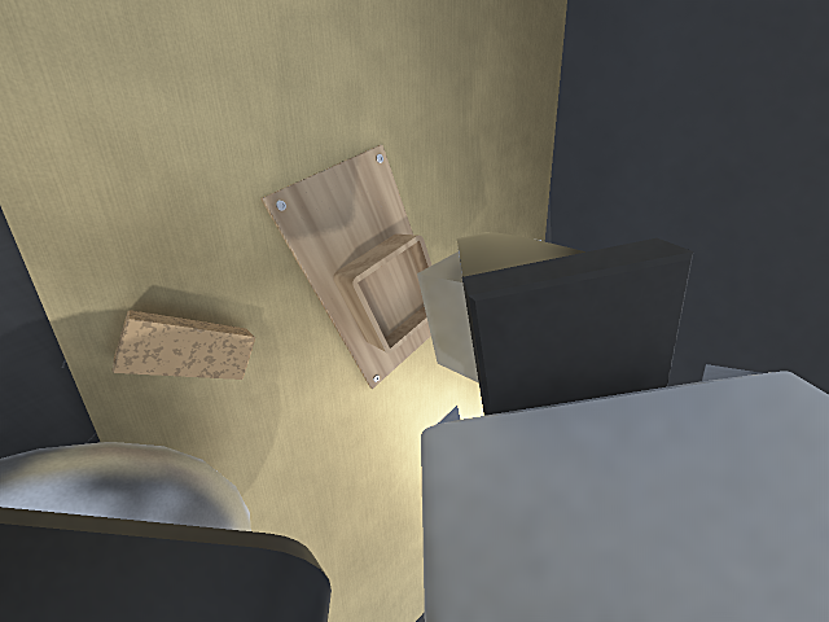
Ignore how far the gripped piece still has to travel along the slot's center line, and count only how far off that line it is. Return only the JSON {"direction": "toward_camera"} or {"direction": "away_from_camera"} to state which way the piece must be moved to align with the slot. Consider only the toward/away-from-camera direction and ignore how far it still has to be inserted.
{"direction": "away_from_camera"}
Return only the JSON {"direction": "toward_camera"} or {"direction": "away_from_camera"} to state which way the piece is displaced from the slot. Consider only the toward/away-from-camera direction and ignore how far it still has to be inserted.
{"direction": "toward_camera"}
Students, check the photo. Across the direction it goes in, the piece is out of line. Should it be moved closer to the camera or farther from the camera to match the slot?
Farther
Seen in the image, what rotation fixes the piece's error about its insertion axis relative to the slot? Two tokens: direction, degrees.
anticlockwise 8
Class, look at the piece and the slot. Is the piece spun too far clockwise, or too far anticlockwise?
clockwise
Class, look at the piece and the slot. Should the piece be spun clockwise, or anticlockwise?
anticlockwise
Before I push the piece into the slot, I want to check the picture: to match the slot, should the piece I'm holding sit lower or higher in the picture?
lower
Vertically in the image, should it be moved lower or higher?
Lower
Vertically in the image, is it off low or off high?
High
